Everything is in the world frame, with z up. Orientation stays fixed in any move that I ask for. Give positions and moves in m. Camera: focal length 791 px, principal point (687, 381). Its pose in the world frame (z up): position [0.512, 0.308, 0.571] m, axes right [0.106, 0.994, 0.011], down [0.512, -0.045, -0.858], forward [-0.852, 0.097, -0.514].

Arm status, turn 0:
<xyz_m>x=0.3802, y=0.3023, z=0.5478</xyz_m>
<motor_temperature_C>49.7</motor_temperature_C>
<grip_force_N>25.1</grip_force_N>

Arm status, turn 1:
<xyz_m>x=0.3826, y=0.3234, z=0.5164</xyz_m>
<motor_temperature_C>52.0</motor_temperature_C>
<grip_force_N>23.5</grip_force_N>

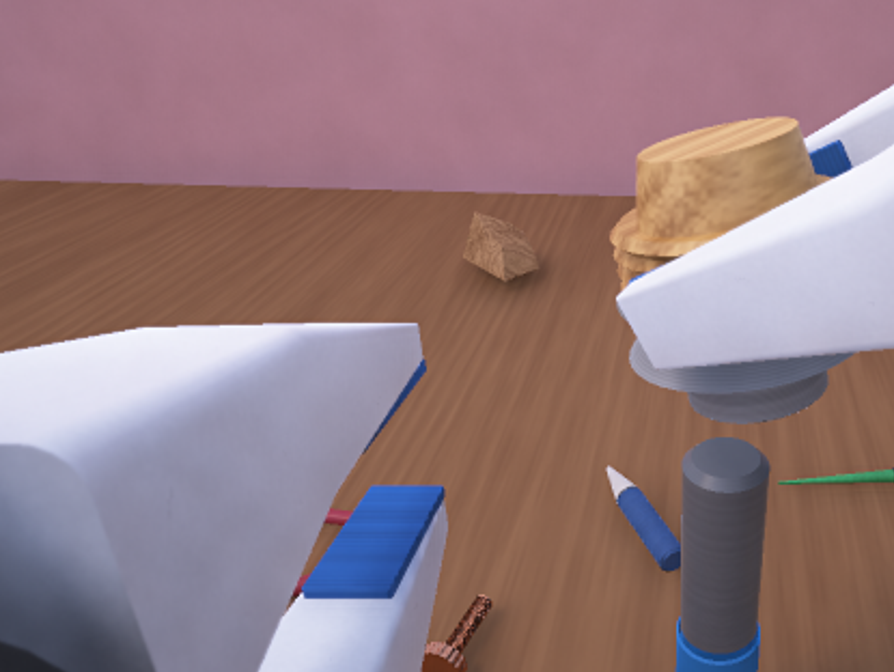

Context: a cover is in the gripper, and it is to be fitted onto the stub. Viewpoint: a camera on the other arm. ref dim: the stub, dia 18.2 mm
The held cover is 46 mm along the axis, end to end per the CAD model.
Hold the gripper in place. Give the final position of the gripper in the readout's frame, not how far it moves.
x=0.3826, y=0.3234, z=0.5164
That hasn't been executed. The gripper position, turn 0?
x=0.3802, y=0.3023, z=0.5478
